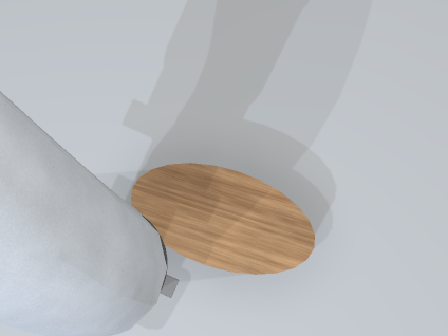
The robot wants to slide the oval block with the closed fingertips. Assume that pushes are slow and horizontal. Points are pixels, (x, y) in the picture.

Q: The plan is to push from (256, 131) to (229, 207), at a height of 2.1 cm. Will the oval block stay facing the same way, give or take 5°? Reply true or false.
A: true
